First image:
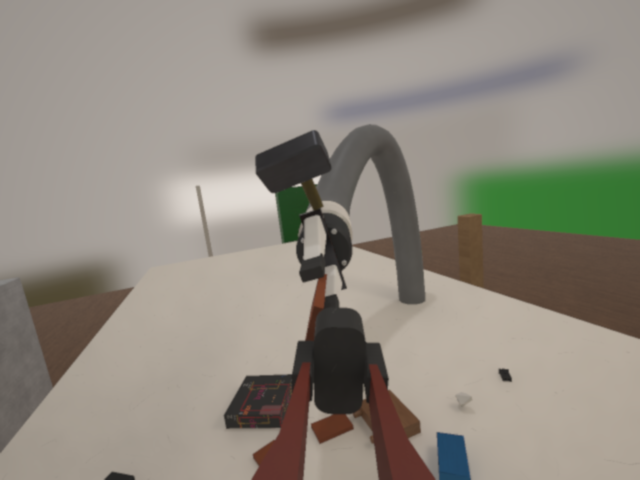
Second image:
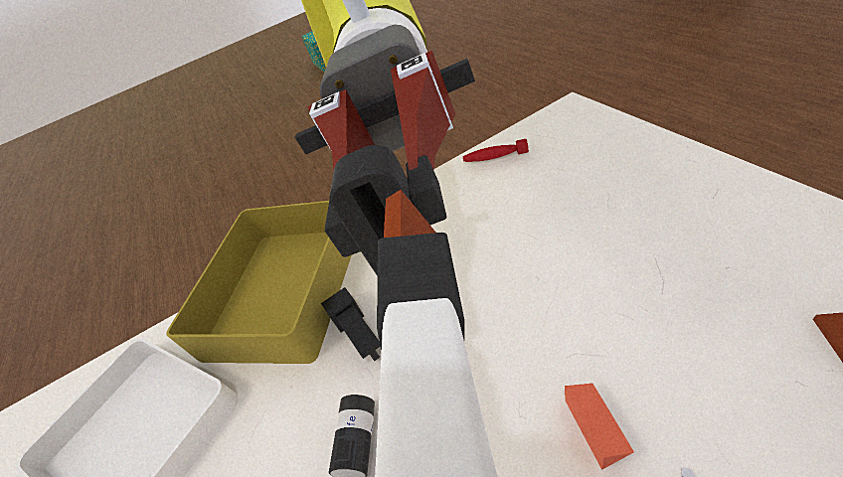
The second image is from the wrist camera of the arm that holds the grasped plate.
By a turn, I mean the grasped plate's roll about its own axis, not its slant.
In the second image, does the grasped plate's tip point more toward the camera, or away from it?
away
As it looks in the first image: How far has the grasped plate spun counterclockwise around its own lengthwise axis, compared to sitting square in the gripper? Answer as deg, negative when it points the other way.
-31
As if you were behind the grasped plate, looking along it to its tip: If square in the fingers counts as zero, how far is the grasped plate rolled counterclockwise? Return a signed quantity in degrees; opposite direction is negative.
31
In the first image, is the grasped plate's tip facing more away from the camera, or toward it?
toward
